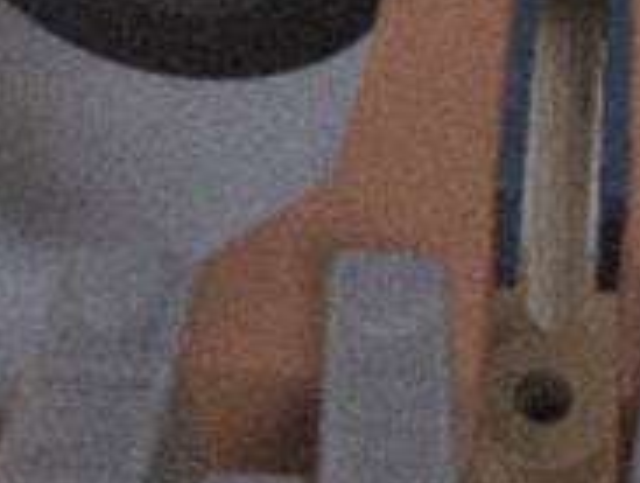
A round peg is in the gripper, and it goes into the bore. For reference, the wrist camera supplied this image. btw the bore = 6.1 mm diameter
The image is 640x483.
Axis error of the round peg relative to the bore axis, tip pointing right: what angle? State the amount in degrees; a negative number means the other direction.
+3
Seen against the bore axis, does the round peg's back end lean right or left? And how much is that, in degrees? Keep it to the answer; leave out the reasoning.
Left, 3°
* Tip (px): [554, 308]
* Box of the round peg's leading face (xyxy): [527, 285, 582, 333]
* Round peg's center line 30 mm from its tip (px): [566, 100]
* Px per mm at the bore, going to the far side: 9.0
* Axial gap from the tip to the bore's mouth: 14.7 mm
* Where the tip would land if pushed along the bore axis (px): [543, 393]
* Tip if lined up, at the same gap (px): [554, 311]
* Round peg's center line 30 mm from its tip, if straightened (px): [582, 101]
